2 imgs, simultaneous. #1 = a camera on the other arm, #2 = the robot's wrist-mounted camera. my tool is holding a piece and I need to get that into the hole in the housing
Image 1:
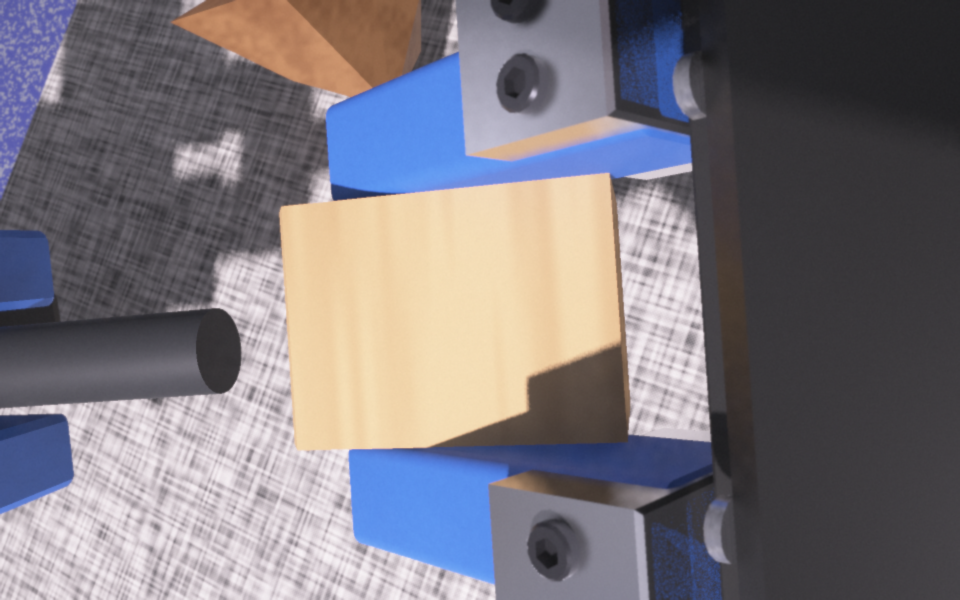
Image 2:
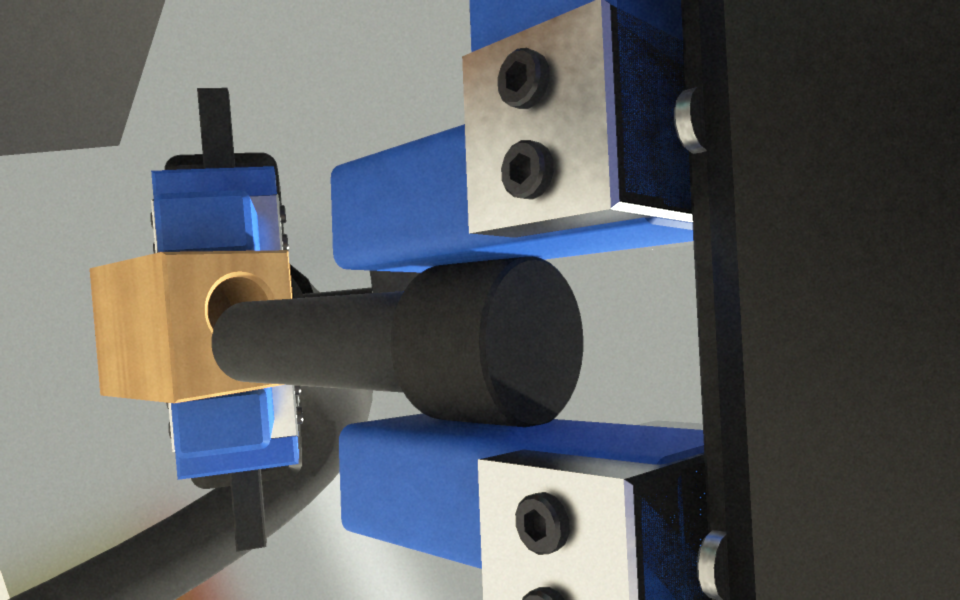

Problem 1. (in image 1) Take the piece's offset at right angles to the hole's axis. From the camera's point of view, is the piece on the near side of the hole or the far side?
The far side.
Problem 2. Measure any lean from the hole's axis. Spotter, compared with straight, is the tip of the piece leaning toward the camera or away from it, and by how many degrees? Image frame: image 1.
Away from the camera, 2°
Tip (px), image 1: (220, 350)
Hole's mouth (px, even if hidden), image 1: (326, 308)
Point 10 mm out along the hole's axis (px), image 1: (261, 312)
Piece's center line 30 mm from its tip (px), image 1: (59, 363)
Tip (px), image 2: (248, 341)
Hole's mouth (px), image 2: (242, 310)
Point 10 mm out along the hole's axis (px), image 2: (266, 308)
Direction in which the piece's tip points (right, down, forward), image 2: [-0.75, 0.04, 0.66]
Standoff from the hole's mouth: 25.1 mm
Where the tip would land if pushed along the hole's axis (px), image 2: (185, 343)
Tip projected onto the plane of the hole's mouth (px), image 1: (363, 342)
